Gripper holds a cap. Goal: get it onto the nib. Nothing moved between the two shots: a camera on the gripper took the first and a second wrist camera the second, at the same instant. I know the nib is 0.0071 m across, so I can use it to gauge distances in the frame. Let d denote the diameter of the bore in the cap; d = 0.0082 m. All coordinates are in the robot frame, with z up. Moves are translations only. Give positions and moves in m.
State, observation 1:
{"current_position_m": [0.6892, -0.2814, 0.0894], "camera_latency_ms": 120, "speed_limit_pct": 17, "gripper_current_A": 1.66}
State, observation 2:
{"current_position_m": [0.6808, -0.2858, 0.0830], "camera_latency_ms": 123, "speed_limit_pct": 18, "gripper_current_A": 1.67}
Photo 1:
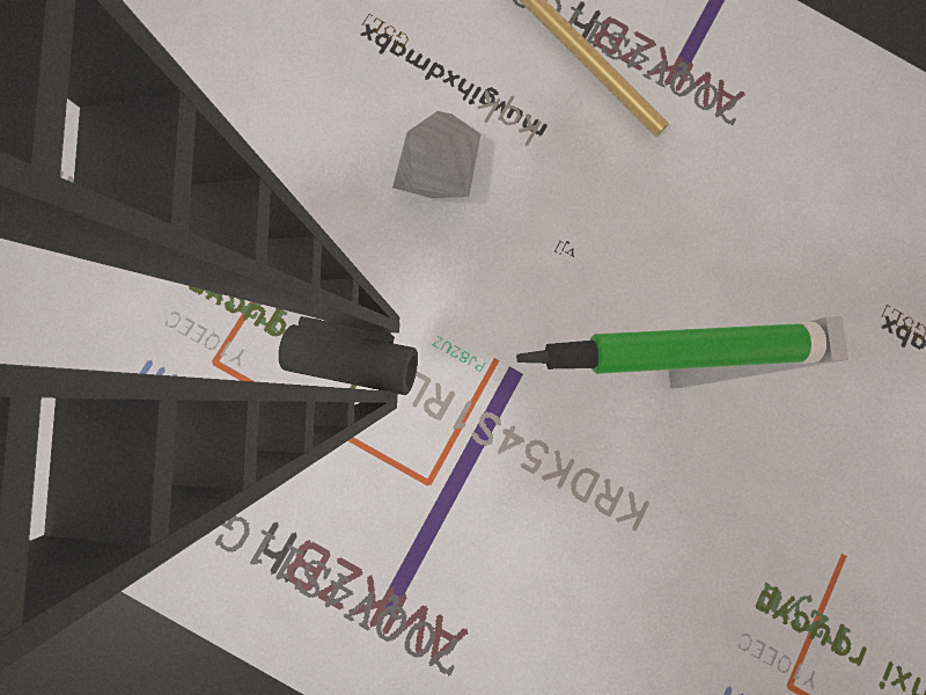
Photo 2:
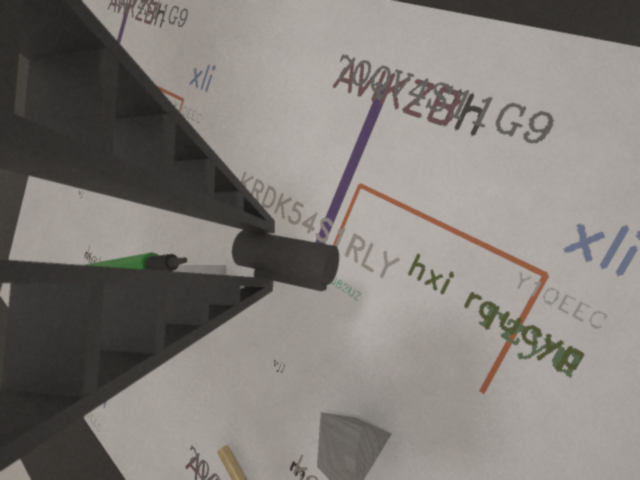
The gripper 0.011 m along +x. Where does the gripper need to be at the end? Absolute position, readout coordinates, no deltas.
[0.6918, -0.2858, 0.0830]
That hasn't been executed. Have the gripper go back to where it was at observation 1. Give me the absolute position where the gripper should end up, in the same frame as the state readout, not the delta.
[0.6892, -0.2814, 0.0894]
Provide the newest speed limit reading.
18%
